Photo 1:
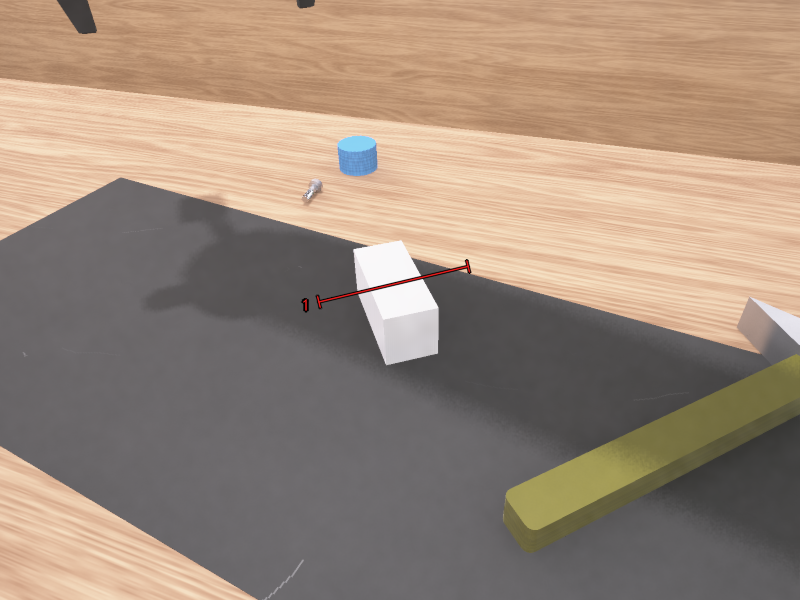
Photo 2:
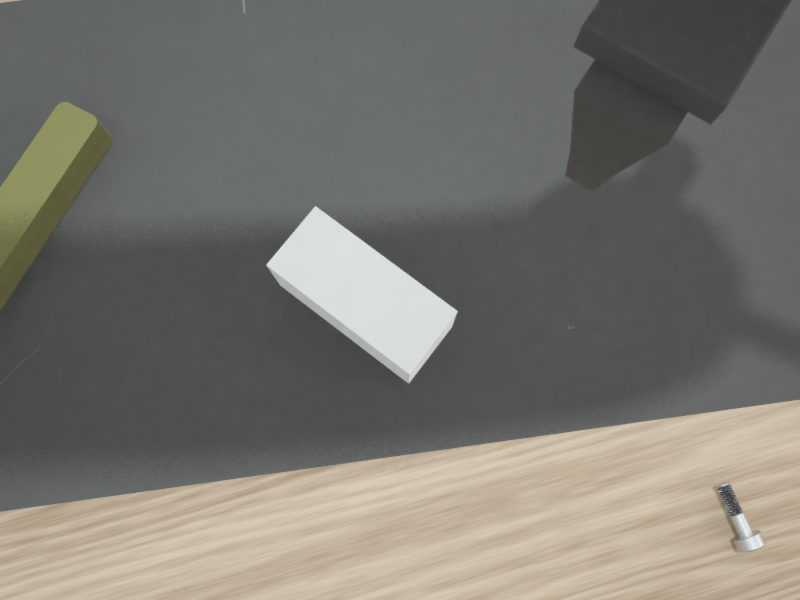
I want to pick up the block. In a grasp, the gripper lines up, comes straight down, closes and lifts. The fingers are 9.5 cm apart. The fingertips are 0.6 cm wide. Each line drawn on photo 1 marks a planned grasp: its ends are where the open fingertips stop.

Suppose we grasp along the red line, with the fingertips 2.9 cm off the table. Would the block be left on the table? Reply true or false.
false
